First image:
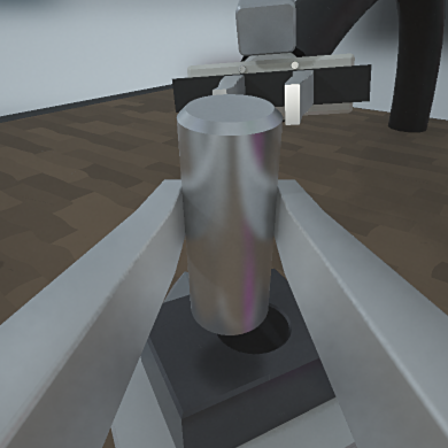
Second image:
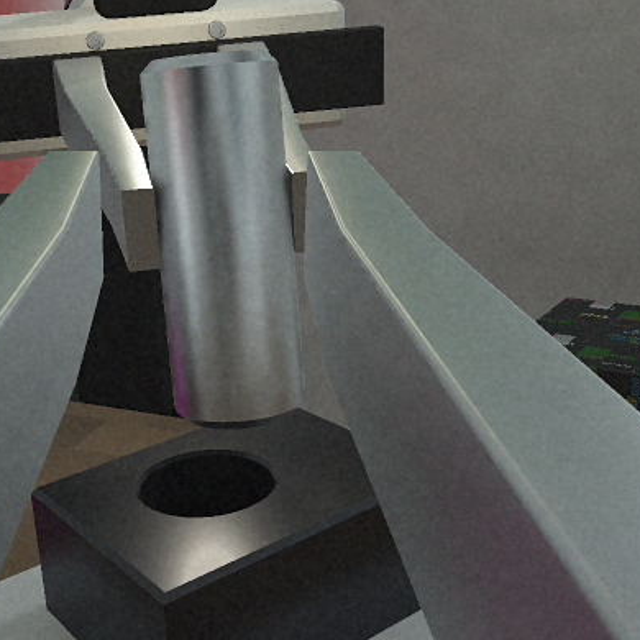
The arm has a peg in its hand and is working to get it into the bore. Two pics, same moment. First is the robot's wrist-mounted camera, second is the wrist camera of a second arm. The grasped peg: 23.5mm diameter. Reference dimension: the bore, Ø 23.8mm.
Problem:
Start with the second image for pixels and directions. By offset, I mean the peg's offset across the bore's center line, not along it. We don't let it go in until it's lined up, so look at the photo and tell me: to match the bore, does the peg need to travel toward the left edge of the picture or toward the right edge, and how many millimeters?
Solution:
Toward the left edge, 7.2 mm

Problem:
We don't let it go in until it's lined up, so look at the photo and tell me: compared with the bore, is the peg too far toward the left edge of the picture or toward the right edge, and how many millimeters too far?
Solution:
Toward the right edge, 7.2 mm

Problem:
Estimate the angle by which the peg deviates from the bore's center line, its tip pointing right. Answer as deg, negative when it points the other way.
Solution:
1

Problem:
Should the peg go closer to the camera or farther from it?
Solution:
Closer

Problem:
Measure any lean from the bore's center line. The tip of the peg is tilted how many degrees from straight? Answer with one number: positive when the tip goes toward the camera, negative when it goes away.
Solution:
+5°
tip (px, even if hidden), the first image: (229, 309)
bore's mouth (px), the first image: (253, 324)
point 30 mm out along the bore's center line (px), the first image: (256, 247)
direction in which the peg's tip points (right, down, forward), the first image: [0.00, 0.84, 0.55]
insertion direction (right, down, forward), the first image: [0.00, 0.88, 0.47]
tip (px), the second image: (241, 410)
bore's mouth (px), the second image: (206, 481)
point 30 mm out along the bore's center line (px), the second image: (191, 319)
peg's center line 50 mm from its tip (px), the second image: (214, 130)
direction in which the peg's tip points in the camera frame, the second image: [0.10, 0.99, 0.14]
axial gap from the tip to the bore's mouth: 10.4 mm
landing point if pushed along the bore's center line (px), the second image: (245, 464)
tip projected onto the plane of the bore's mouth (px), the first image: (229, 334)
